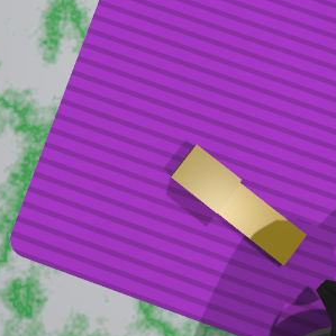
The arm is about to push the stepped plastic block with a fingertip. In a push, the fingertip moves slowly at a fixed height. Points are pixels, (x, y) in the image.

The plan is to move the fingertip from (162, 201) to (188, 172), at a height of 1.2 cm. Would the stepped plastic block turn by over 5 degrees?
Yes.
